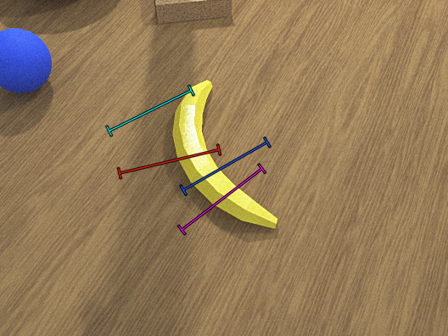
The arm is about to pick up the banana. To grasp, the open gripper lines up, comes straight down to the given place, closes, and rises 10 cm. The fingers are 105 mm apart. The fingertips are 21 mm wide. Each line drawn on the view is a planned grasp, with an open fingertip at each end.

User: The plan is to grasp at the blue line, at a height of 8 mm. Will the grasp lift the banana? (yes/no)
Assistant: yes
